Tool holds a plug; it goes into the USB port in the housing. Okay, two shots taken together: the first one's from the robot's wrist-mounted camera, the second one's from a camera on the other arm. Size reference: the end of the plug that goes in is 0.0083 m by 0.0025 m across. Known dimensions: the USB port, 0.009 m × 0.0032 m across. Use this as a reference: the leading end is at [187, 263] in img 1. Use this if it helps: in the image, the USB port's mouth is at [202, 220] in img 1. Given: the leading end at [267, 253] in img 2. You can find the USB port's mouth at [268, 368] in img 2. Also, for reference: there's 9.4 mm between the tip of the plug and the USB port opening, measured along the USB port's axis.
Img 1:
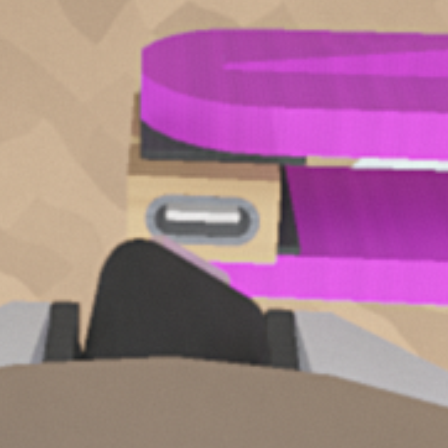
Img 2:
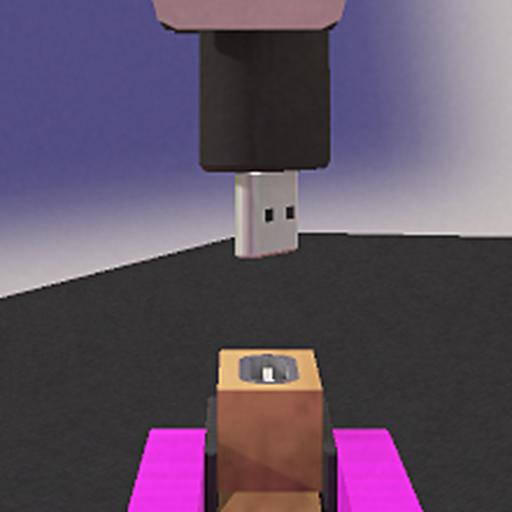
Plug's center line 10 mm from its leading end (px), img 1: [181, 315]
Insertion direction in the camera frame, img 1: [-0.06, -0.58, 0.81]
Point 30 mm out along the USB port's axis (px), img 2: [268, 7]
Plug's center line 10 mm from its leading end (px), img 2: [266, 134]
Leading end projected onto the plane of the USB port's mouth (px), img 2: [267, 365]
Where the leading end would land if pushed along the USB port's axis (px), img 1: [188, 220]
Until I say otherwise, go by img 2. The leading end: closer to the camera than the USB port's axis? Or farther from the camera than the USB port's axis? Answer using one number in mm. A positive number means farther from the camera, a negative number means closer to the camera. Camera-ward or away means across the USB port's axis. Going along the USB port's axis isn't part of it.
1.3
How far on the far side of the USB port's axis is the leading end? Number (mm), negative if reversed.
1.3
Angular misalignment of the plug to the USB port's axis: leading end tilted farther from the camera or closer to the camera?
Closer
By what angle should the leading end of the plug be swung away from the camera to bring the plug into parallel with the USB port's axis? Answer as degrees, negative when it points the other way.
3
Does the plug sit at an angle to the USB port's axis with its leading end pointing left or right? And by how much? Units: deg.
0 degrees
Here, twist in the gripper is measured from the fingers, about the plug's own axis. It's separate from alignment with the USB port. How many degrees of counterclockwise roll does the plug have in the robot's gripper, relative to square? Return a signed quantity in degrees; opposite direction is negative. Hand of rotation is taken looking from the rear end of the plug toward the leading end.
-30
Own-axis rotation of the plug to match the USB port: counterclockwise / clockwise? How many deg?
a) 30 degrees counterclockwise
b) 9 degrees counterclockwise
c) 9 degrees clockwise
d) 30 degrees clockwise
a
